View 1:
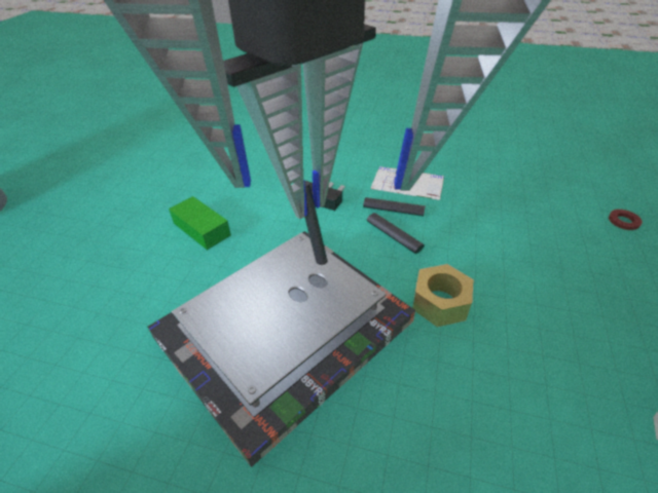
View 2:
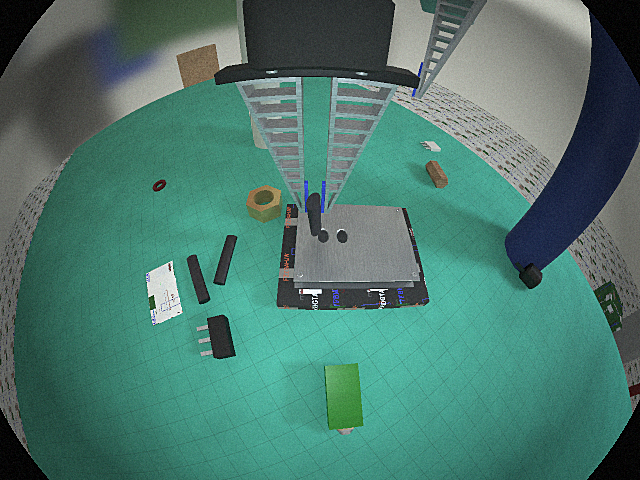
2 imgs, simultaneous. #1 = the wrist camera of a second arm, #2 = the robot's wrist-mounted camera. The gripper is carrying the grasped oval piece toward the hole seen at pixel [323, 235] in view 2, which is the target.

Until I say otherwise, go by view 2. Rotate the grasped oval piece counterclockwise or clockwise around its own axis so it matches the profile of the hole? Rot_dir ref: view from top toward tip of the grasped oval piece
counterclockwise

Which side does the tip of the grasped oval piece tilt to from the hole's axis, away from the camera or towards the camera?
away

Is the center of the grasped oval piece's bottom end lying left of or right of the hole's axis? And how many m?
0.0065 m left

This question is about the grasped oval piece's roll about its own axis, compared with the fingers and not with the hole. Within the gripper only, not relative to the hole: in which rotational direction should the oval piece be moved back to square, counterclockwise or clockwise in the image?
Counterclockwise

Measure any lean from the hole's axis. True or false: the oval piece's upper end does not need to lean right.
false

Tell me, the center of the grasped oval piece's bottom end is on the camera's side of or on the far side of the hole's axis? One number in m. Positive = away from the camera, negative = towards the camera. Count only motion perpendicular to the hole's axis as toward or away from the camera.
-0.0031

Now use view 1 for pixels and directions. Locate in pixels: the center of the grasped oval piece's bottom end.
(321, 260)

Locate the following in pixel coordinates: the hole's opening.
(317, 280)

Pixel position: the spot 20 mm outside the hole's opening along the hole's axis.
(316, 259)

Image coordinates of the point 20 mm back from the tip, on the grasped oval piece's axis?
(315, 235)

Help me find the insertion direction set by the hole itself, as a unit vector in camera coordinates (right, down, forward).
[0.02, 0.73, 0.68]

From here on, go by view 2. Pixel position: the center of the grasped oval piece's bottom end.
(316, 229)

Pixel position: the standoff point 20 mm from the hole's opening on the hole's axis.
(324, 221)

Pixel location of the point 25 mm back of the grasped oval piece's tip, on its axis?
(315, 219)

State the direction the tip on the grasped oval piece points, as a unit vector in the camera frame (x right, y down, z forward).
[0.02, 0.27, 0.96]

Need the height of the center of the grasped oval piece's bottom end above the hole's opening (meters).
0.0125

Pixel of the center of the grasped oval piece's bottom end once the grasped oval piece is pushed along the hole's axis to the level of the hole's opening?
(315, 237)

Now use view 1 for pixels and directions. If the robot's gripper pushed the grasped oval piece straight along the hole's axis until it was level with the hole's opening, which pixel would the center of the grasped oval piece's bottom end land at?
(322, 273)
